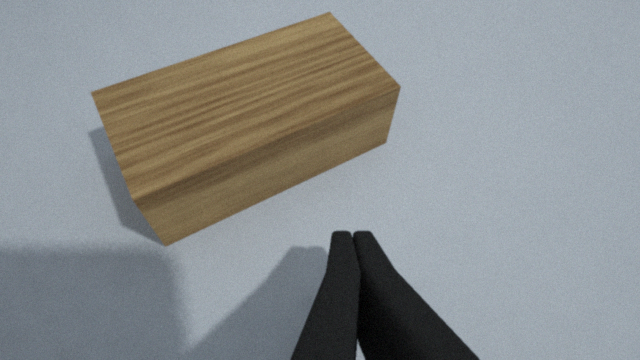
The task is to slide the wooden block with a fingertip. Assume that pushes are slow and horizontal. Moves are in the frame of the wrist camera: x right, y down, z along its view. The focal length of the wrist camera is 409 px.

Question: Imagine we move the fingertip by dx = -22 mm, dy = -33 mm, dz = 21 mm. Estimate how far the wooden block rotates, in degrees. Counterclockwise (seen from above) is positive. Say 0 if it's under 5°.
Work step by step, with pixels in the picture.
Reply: The push goes from [350, 267] to [263, 132].
In the picture, it goes mostly up.
The center of mass is at [253, 120].
The push's line passes through the center of mass.
Pushing up, through the center of mass, slides it with almost no turn.
Answer: 0

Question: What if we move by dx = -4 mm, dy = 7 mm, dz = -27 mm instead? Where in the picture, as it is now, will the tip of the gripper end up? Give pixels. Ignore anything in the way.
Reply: [340, 349]

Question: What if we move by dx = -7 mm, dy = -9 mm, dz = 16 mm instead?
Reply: [321, 220]

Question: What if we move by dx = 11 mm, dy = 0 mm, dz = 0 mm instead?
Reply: [400, 267]

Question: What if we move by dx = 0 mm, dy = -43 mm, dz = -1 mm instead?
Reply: [351, 72]

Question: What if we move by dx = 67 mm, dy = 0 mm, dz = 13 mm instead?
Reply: [612, 257]
